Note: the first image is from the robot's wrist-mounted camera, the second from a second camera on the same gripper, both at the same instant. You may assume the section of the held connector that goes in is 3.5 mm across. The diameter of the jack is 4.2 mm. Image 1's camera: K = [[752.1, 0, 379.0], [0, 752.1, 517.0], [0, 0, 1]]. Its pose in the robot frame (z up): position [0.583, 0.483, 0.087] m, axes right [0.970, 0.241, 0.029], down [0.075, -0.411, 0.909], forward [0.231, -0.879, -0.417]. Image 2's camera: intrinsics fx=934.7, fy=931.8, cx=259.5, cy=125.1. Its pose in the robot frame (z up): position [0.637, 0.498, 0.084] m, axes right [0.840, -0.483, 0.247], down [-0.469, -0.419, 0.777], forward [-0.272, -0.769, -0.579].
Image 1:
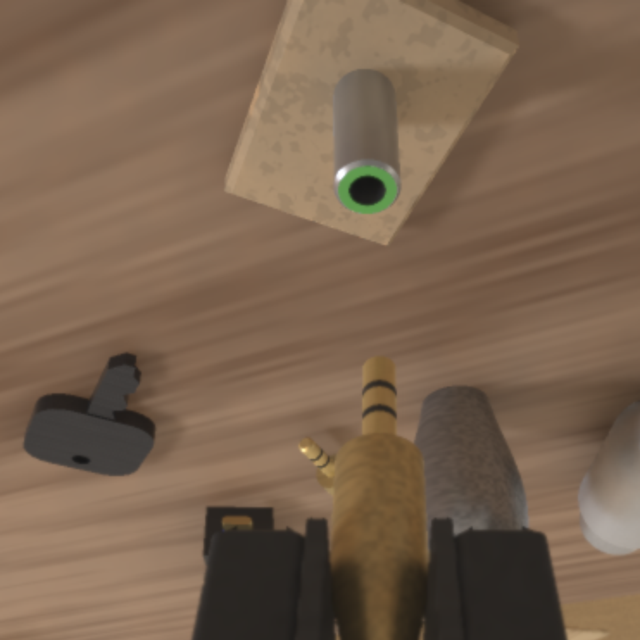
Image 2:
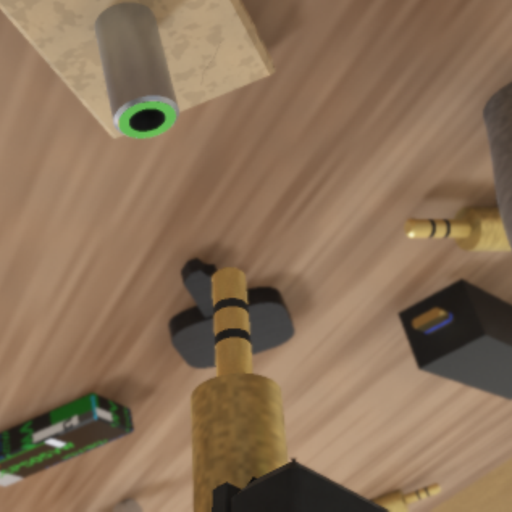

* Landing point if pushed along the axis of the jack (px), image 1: x=374, y=232
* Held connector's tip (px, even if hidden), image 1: x=379, y=365
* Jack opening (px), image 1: x=367, y=190
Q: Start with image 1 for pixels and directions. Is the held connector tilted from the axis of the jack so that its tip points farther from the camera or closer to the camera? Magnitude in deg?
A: Farther, 12.5°
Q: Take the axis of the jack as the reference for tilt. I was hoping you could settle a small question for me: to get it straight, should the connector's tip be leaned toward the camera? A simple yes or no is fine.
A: Yes
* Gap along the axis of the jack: 19.0 mm
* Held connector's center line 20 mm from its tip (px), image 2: x=240, y=457
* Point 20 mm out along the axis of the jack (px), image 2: x=182, y=275
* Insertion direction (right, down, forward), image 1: [-0.03, -0.91, 0.42]
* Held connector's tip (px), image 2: x=228, y=273
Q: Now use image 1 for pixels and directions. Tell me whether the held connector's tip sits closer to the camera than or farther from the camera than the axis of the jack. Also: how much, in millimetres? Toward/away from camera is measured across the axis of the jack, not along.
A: Farther, 6.1 mm
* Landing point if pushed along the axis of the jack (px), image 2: x=191, y=131
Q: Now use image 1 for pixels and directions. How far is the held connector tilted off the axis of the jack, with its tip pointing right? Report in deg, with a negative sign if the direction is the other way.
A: 1.4
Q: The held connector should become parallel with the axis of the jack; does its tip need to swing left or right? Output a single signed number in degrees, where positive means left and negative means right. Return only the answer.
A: 1.4
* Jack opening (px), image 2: x=147, y=120
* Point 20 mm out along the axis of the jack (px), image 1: x=371, y=337
